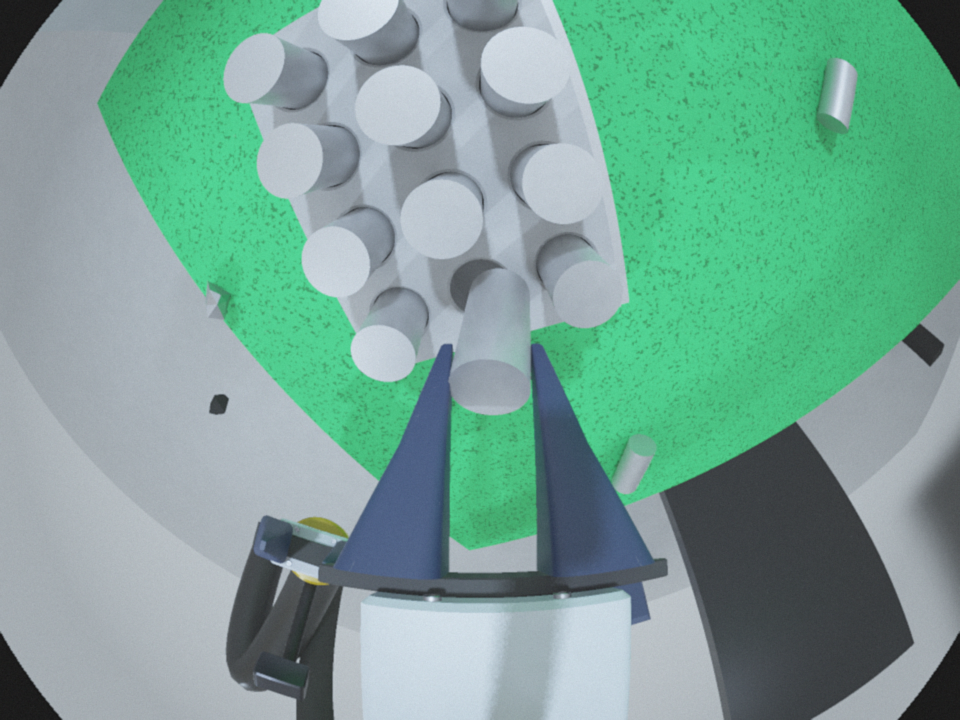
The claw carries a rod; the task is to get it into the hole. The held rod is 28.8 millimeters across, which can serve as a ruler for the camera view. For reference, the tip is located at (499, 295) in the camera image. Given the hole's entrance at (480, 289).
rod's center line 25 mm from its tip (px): (496, 326)
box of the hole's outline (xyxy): [449, 260, 511, 317]
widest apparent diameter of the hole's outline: 62 px
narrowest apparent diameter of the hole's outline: 57 px
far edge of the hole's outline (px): (482, 317)
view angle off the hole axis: 22.4°
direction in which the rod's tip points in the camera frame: [0.10, -0.68, 0.72]
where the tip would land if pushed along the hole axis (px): (499, 290)
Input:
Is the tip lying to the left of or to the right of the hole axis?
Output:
right
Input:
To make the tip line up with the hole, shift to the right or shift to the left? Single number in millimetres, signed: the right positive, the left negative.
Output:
-9
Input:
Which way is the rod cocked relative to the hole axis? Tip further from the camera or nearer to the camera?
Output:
nearer
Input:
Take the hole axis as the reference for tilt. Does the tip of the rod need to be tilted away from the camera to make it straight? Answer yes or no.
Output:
yes
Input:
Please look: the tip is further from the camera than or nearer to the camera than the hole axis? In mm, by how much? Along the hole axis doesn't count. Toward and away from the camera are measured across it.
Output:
1 mm further
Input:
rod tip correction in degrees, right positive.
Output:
-6.7
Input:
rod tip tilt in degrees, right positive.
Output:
6.7
